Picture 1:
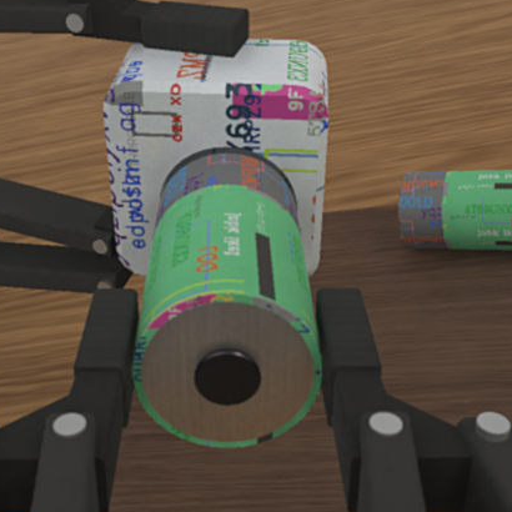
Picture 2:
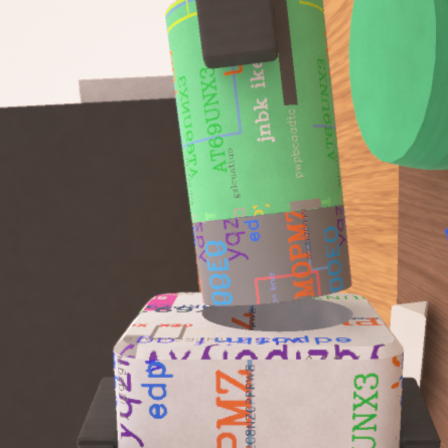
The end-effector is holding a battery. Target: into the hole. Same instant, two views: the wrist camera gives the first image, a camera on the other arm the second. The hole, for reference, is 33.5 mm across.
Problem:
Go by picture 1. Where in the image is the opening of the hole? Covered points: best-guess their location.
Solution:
[228, 207]
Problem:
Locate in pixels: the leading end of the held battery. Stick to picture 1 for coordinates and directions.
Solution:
[226, 216]
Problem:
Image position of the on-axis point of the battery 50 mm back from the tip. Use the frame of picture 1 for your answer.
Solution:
[227, 338]
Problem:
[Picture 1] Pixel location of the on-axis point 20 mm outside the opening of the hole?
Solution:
[220, 256]
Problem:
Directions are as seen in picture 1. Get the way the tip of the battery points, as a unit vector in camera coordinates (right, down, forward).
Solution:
[0.00, -0.44, 0.90]
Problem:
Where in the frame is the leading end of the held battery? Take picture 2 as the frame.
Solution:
[277, 294]
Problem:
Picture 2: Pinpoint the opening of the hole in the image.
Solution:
[277, 312]
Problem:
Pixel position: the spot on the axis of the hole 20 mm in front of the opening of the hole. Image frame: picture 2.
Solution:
[277, 222]
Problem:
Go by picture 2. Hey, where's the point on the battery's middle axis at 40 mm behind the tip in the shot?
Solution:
[255, 109]
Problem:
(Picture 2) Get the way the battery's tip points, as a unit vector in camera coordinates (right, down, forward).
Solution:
[0.12, 0.98, 0.13]
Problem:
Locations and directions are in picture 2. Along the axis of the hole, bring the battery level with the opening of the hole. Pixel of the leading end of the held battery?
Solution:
[277, 312]
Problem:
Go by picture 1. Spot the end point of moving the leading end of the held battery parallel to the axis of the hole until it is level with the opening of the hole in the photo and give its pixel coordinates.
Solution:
[228, 207]
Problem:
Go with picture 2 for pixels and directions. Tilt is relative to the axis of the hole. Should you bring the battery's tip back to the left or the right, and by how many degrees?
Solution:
The left, 7°
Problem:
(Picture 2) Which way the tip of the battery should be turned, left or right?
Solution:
It should be turned to the left.
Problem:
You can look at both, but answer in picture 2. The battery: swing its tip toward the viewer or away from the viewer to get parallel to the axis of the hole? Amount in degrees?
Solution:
away, 5 degrees
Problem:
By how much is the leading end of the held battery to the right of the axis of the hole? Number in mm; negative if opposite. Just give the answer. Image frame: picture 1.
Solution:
0
